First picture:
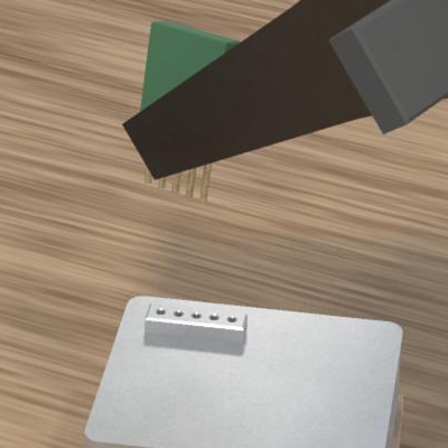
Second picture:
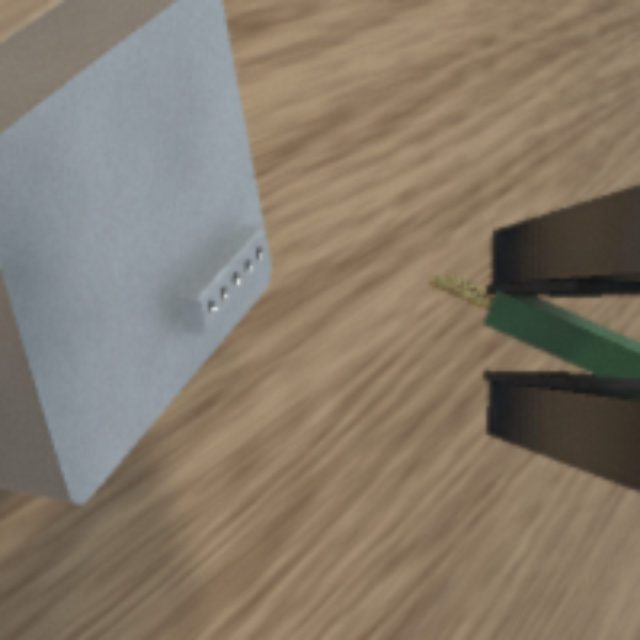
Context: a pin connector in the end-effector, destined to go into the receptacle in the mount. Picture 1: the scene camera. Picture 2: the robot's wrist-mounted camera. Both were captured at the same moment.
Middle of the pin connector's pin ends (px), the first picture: [175, 192]
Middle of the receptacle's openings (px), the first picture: [196, 315]
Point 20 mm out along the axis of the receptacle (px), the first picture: [198, 229]
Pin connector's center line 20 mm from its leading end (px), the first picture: [188, 88]
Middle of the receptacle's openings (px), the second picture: [236, 278]
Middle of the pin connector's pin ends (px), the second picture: [443, 280]
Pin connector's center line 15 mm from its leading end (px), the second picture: [550, 327]
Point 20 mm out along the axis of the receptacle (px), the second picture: [374, 293]
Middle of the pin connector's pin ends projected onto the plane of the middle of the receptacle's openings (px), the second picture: [251, 261]
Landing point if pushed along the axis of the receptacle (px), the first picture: [173, 313]
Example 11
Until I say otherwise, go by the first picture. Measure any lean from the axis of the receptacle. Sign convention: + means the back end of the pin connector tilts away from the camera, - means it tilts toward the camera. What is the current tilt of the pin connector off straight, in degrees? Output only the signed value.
+18.0
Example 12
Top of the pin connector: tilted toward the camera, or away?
Away
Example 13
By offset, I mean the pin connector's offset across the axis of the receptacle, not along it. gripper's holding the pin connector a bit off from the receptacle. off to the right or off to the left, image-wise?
to the left
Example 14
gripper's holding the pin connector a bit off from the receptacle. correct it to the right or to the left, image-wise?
to the right
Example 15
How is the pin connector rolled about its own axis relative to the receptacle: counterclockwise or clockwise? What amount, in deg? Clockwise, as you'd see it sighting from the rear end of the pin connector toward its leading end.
32.9 degrees clockwise
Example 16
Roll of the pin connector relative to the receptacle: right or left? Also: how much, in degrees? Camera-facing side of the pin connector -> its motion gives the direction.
32.9 degrees left
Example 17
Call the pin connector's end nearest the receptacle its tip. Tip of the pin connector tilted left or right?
Left
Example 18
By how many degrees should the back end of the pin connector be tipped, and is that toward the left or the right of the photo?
6.3°, toward the left.
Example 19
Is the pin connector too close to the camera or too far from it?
Too far
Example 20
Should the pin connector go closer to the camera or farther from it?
Closer
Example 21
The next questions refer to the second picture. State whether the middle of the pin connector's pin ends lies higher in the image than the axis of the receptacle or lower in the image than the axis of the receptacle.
Higher
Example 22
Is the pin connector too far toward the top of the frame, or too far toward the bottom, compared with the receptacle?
Too far toward the top
